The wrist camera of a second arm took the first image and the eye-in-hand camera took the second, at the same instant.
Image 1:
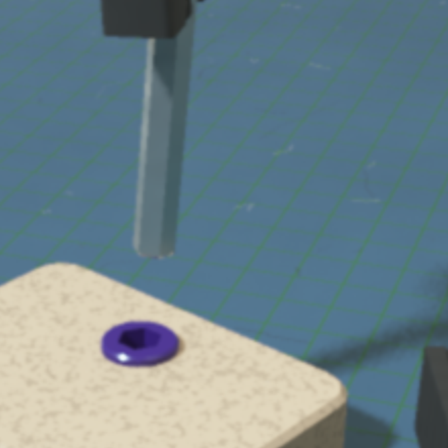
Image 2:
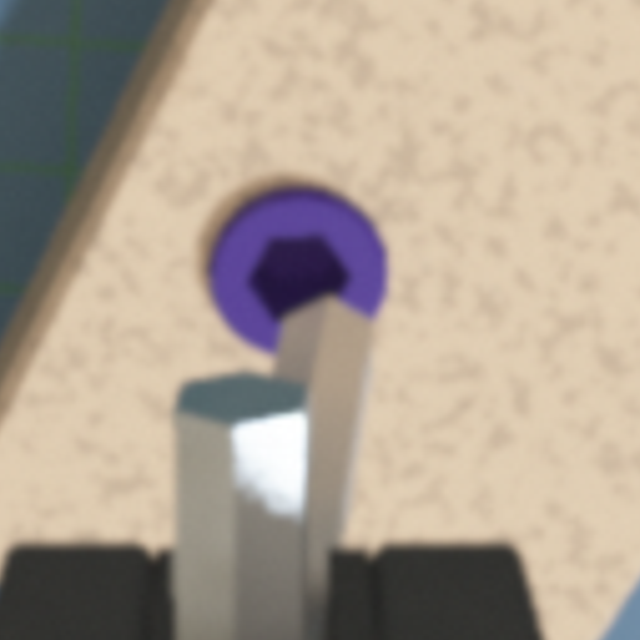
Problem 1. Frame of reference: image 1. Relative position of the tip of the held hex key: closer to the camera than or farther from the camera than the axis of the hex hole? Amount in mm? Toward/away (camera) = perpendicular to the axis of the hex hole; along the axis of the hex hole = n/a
closer, 2.2 mm

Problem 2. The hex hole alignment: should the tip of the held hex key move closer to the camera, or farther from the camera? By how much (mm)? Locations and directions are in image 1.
farther, 2.2 mm

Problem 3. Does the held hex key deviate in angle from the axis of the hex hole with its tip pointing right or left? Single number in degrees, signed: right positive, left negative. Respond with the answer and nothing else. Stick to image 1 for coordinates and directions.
-5

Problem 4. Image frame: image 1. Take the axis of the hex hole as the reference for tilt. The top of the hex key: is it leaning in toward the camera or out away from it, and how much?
Out away from the camera, 5 degrees
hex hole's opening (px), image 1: (139, 338)
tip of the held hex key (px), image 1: (153, 251)
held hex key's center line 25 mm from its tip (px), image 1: (167, 81)
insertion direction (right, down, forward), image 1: [0.01, 0.83, 0.55]
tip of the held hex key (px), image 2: (329, 342)
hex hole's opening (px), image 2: (298, 279)
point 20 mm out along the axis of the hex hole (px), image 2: (306, 414)
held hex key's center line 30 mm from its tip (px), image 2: (285, 558)
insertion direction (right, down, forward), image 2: [-0.01, -0.53, 0.85]
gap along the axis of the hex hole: 15.8 mm
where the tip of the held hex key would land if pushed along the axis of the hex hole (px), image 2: (321, 240)
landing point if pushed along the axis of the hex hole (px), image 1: (154, 345)
